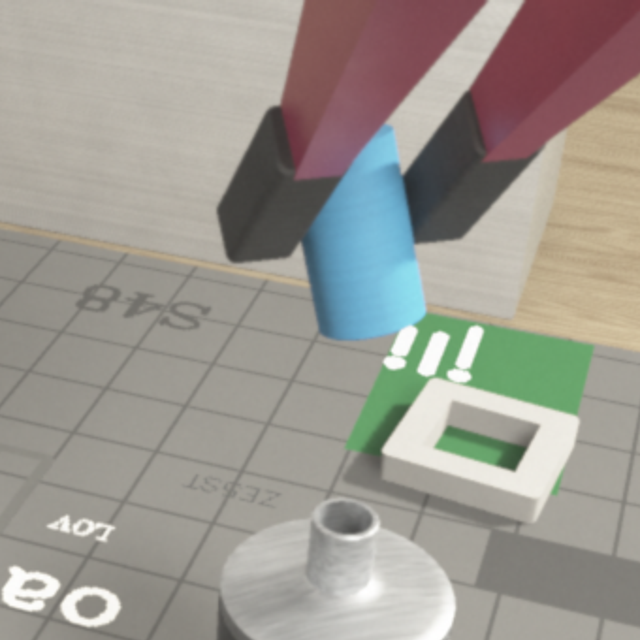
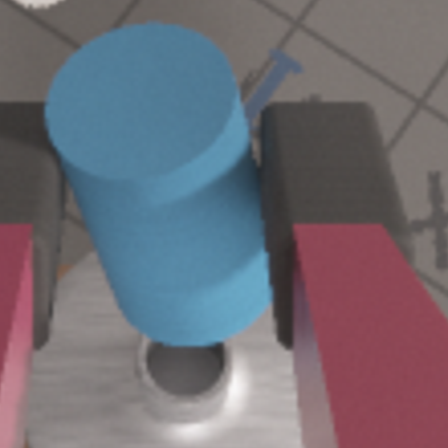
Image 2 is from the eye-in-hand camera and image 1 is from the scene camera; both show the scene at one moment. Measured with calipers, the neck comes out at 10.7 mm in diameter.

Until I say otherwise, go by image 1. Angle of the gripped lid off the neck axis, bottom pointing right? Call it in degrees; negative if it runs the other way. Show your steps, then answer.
Bottom at [372, 321]
20 mm back along its center line: [346, 188]
If it were straight, that would be at [387, 196]
The difference has a component of 41.5 px left
At about 7.23 px/mm, that's 41.5 / 7.23 = 5.7 mm
Its tail end leans asin(5.7 / 20) = 17° that way, so its bottom points right
Final answer: 17

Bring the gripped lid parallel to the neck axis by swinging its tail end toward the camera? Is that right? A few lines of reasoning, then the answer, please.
If it were straight, the gripped lid would be seen about 60° from end-on
It's seen about 72° from end-on
Its tail end leans 72 - 60 = 12° away from the camera, so its bottom points toward the camera
Final answer: yes

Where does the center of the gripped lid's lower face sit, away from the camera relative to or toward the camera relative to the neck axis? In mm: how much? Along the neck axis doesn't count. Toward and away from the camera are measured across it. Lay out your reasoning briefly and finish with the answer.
Bottom at [372, 321], neck at [345, 517]
Gap along the axis ≈ 35.6 mm
Pushed straight on, it lands at [348, 516]
Its miss has a component of 1.9 px away from the camera
Scale that way ≈ 3.79 px/mm
Offset = 1.9 / 3.79 = 0.5 mm
Final answer: away, 0.5 mm
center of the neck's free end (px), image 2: [185, 357]
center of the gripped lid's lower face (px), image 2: [196, 273]
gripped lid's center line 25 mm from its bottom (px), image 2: [144, 114]
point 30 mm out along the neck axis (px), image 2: [189, 290]
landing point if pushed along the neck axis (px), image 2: [191, 354]

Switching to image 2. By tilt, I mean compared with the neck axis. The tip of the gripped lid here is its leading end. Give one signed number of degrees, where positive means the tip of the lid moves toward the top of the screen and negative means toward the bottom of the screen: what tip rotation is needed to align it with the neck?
17

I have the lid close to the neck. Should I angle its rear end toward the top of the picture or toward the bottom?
Bottom

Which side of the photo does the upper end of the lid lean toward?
The left.

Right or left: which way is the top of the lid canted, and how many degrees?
Left, 10 degrees

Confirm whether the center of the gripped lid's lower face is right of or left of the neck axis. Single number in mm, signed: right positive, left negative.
0.6

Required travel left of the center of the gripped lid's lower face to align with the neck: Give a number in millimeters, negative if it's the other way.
0.6
